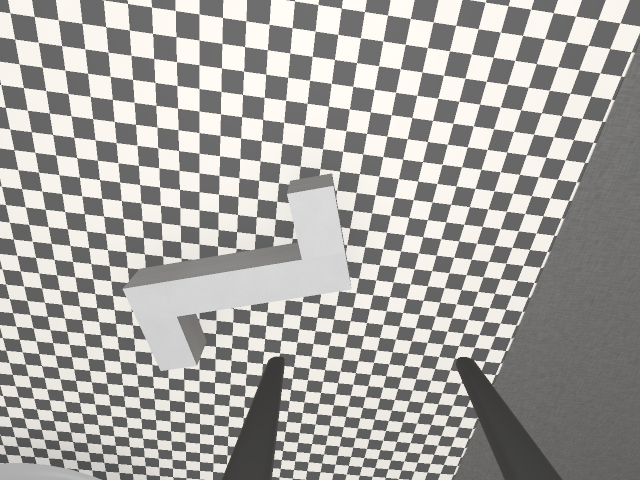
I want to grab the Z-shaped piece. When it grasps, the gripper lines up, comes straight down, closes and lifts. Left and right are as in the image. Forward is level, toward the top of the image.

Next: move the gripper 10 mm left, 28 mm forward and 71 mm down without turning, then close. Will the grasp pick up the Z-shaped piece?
Yes
